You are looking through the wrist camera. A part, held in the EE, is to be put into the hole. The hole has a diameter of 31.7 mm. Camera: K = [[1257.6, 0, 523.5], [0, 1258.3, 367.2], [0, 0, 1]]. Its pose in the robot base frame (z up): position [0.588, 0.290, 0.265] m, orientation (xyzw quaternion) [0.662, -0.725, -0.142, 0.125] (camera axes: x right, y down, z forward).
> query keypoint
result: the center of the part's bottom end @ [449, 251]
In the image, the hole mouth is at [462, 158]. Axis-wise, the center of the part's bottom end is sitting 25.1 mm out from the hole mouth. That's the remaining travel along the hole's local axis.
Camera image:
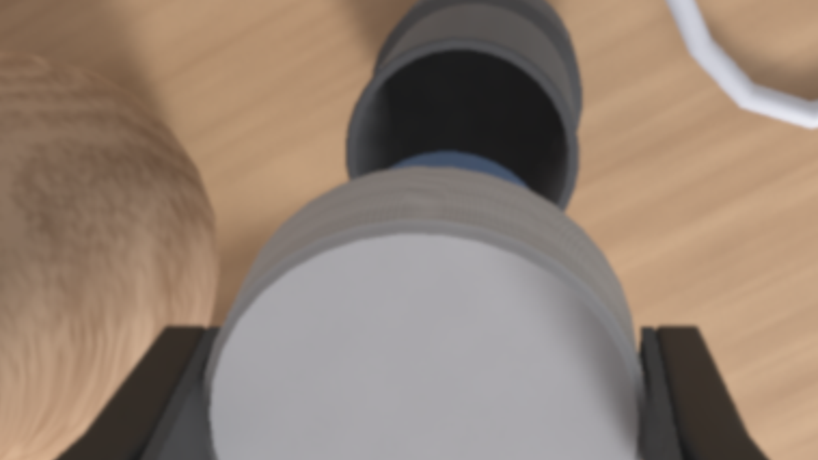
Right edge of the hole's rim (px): [569, 158]
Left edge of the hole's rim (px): [355, 158]
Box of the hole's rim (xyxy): [355, 49, 568, 260]
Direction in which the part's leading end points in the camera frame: [0.00, -0.47, 0.88]
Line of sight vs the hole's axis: 12.8 degrees
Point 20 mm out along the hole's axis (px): [454, 190]
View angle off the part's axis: 22.9 degrees
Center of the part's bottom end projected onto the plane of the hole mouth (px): [459, 203]
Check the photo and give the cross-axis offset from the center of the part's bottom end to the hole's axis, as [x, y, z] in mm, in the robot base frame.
[6.7, -1.1, 0.0]
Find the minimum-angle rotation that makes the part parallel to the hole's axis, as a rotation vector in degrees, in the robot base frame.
[0, 6, 0]
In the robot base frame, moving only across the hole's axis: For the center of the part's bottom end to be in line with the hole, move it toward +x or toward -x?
+x
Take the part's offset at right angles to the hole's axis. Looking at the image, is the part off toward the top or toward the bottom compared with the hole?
It's off toward the bottom of the image.
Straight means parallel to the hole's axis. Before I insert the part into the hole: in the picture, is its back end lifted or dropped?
Dropped
